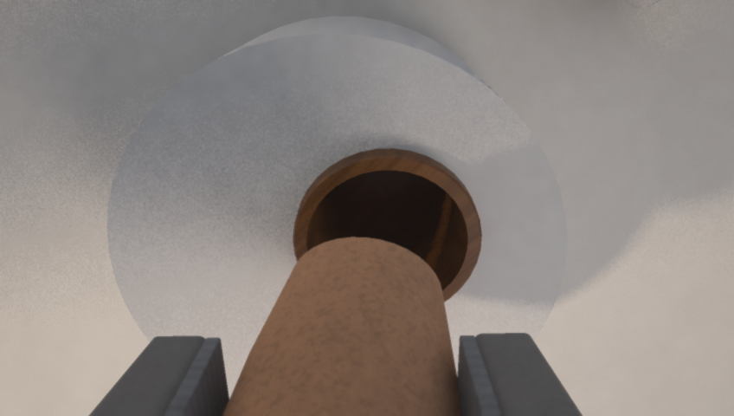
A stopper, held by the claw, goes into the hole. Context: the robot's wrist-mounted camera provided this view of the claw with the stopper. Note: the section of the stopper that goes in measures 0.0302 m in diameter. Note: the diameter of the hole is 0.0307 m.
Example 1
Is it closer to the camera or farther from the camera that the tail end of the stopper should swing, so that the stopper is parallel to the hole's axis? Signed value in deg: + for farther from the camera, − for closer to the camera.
-12
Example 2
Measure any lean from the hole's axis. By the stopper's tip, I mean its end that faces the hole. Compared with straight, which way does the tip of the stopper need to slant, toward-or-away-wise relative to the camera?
Away from the camera
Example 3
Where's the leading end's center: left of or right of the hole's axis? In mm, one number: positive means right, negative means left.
-4.0
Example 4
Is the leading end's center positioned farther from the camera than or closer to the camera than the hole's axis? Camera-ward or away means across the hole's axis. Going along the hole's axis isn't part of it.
Farther
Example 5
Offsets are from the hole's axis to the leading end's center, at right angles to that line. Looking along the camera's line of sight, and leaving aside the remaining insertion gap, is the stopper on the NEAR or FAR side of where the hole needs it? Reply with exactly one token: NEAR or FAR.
FAR
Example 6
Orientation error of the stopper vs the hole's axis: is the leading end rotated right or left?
Right
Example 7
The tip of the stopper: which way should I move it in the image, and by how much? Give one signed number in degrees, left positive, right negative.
6°
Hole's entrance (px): (386, 245)
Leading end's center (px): (365, 294)
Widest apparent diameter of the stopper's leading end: 153 px
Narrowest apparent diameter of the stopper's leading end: 103 px
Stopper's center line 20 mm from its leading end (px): (348, 403)
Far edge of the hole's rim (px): (387, 310)
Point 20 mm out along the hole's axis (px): (390, 310)
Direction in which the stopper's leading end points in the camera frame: [0.12, -0.62, 0.78]
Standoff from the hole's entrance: 12.4 mm
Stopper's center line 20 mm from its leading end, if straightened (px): (363, 384)
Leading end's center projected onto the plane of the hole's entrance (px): (366, 256)
